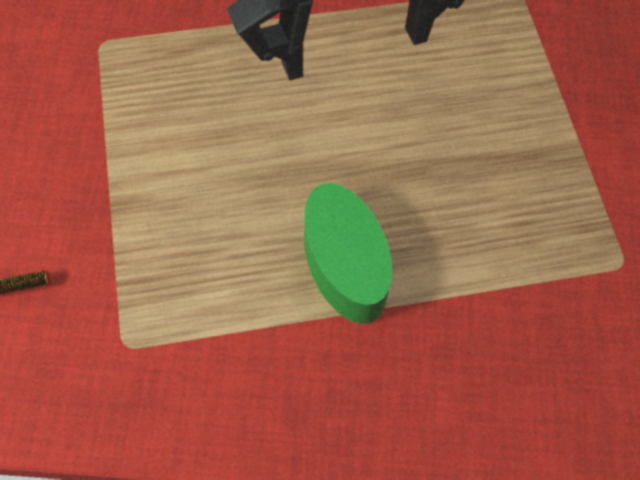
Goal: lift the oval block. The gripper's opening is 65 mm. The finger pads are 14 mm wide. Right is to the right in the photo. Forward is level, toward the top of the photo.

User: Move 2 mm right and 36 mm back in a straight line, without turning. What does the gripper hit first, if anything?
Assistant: Nothing
